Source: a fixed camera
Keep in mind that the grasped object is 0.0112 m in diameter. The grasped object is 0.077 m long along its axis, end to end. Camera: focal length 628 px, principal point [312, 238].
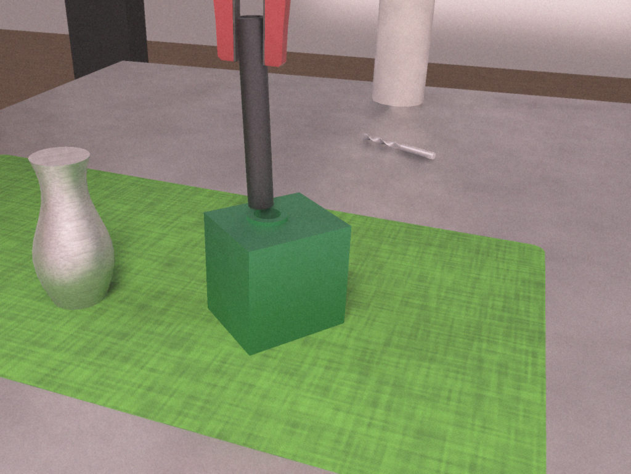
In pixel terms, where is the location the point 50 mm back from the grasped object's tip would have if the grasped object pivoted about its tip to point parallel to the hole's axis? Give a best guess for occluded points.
[261, 89]
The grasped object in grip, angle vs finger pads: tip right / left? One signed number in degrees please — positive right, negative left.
3
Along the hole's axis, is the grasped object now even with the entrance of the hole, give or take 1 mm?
Yes
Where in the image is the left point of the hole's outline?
[253, 213]
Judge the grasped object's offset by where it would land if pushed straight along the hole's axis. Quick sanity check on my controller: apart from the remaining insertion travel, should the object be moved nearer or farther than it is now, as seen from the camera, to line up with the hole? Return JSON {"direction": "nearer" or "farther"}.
{"direction": "nearer"}
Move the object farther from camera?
No
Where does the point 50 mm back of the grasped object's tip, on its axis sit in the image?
[254, 88]
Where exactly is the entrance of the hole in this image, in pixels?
[267, 213]
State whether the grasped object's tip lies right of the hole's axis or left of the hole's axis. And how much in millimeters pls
Left, 2.8 mm
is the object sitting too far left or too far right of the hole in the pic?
too far left
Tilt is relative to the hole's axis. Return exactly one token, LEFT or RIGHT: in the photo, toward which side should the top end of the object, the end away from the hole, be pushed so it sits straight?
RIGHT
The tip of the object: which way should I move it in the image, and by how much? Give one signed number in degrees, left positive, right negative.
3°
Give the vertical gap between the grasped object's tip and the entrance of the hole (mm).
0.5 mm
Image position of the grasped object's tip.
[260, 204]
